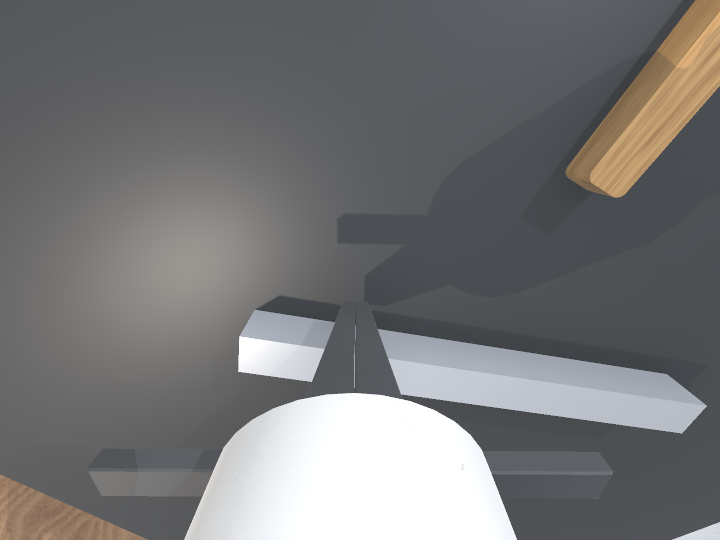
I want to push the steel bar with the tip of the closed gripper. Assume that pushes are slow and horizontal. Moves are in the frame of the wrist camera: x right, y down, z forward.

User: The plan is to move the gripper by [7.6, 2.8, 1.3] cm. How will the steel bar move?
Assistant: It slides along with almost no turn.

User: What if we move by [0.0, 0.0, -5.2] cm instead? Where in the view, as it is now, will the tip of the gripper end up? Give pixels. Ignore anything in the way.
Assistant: [352, 341]
